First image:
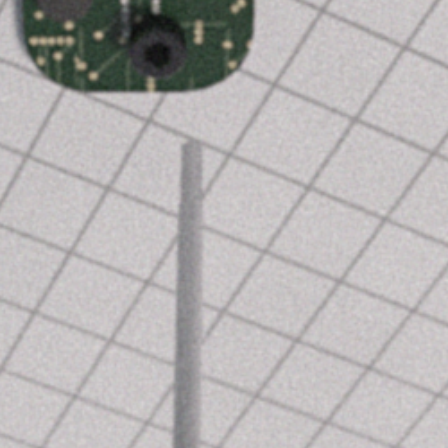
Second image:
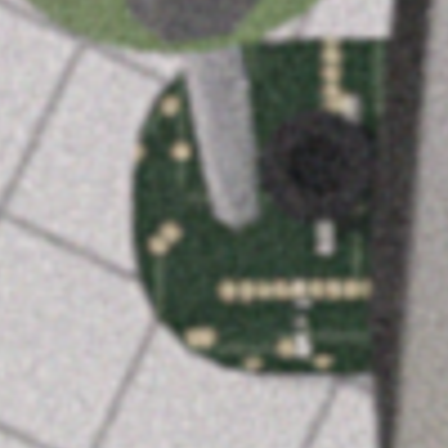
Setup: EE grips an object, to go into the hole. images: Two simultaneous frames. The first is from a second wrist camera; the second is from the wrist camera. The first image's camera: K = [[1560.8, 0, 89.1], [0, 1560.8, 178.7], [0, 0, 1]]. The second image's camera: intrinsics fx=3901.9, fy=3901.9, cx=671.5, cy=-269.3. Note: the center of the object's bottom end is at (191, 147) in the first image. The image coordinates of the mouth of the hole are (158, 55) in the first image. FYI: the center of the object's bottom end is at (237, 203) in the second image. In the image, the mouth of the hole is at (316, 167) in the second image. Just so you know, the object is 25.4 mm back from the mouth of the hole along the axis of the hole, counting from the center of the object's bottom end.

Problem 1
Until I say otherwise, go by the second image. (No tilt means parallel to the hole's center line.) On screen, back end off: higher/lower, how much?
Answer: Higher, 14°
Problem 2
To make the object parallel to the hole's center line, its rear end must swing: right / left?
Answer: left
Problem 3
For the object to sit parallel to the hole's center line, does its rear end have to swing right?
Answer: no
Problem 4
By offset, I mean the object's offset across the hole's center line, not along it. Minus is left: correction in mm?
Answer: 3.8 mm
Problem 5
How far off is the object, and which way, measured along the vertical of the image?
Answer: 1.1 mm toward the bottom
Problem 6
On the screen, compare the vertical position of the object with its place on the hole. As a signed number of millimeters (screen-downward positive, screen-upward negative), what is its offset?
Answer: +1.1 mm
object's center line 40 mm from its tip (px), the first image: (187, 409)
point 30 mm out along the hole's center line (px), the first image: (163, 174)
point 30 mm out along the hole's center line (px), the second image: (289, 190)
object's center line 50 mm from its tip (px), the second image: (208, 29)
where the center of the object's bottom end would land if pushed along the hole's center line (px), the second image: (264, 182)
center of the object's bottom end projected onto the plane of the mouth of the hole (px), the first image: (184, 48)
